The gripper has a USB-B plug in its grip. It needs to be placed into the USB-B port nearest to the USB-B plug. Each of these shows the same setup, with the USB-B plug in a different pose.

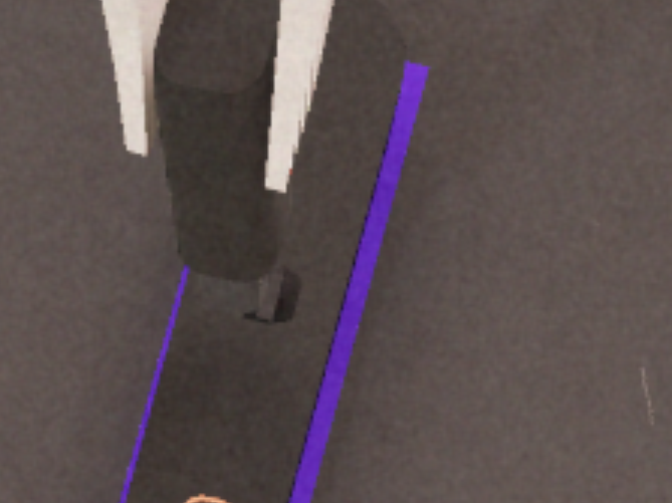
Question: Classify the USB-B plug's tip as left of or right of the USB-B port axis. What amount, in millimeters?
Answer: left, 4.3 mm
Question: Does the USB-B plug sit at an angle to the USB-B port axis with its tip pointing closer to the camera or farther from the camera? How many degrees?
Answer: closer, 1°
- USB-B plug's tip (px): (238, 284)
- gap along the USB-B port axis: 11.9 mm

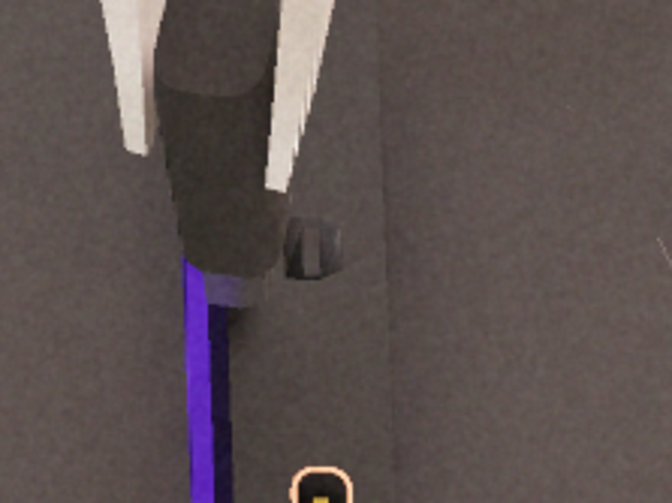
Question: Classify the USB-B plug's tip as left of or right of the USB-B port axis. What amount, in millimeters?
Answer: left, 7.4 mm
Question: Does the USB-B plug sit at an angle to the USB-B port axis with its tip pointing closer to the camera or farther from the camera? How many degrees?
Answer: farther, 5°
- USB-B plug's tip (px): (241, 277)
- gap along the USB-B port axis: 3.6 mm

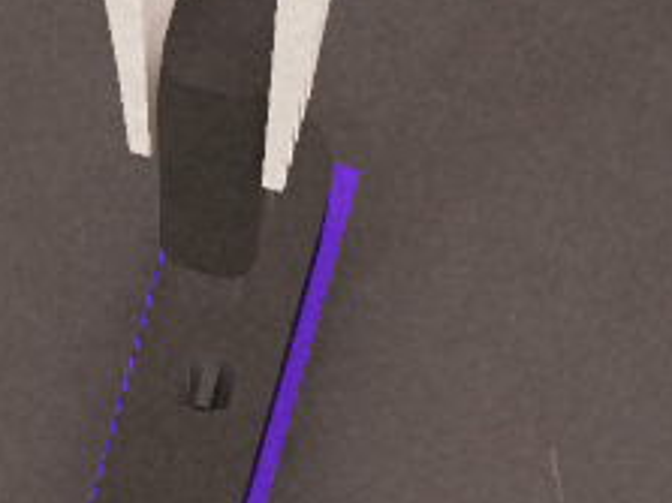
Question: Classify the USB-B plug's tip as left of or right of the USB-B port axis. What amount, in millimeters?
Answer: 0.0 mm
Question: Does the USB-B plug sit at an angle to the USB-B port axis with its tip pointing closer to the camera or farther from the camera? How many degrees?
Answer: 0°
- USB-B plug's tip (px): (212, 277)
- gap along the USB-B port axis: 29.9 mm

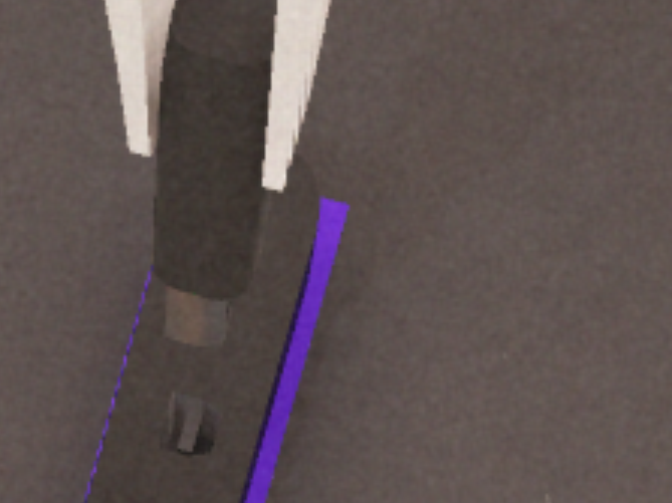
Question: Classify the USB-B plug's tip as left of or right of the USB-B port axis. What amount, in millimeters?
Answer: right, 0.9 mm
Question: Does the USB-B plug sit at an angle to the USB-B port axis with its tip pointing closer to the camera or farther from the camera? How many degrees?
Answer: closer, 10°
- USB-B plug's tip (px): (200, 319)
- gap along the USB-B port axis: 23.8 mm

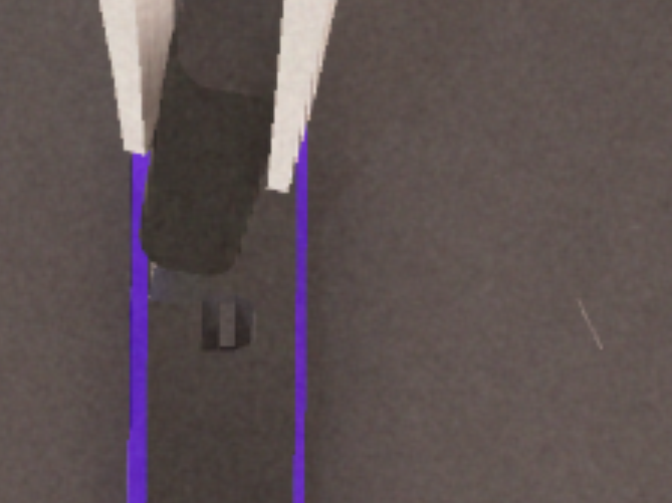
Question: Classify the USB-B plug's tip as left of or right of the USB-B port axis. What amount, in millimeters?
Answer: left, 6.8 mm
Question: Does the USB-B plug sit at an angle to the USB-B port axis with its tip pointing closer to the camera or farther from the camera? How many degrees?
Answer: 0°
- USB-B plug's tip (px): (179, 274)
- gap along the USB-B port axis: 23.6 mm

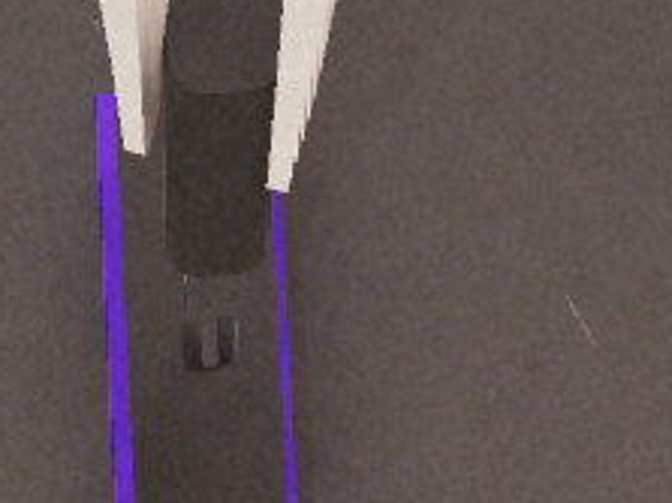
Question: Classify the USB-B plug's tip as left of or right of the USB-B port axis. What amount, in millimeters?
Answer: 0.0 mm
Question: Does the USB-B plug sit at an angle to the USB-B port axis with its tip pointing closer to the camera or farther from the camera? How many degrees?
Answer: 0°
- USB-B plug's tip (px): (213, 278)
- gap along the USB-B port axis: 16.9 mm

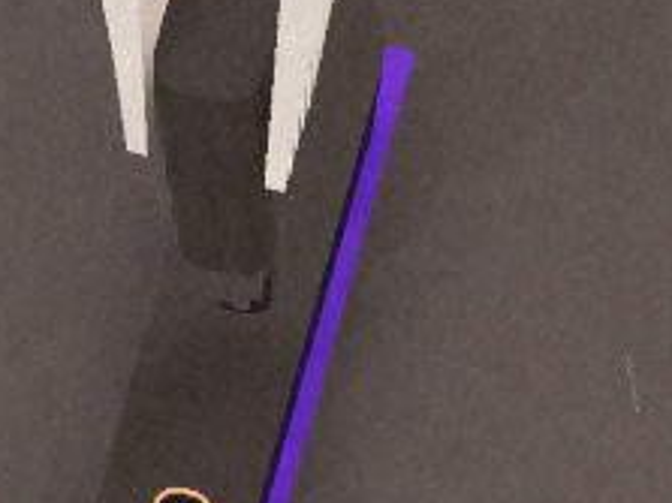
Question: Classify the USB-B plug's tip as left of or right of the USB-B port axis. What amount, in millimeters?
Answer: left, 1.2 mm
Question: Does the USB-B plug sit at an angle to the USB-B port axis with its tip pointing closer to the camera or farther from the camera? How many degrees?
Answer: farther, 1°
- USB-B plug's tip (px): (238, 272)
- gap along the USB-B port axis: 11.0 mm

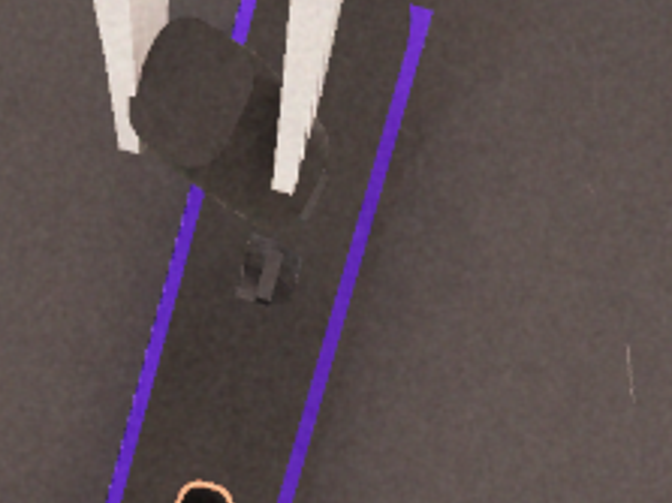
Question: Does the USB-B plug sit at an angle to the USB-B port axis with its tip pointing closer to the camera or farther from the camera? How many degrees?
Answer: farther, 15°
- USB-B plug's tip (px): (294, 185)
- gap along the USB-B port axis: 17.8 mm
